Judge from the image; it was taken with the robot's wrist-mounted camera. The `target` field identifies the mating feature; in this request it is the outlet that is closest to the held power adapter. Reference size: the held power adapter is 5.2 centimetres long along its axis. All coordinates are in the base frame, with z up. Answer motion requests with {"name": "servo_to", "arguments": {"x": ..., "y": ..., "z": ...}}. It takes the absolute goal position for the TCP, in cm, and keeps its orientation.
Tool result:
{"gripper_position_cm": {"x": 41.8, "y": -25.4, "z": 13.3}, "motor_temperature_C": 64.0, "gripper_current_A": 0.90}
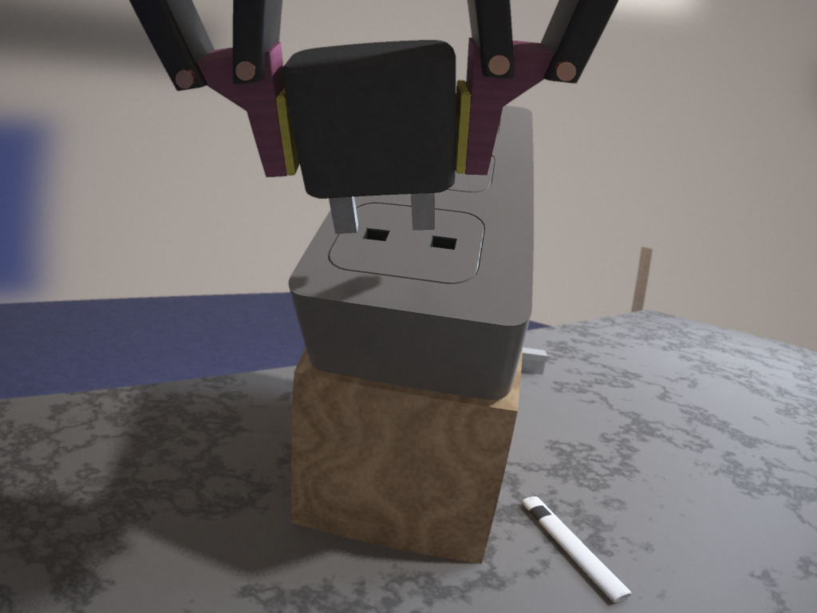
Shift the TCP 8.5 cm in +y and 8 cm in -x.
{"name": "servo_to", "arguments": {"x": 33.8, "y": -16.9, "z": 13.3}}
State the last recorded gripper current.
0.90 A
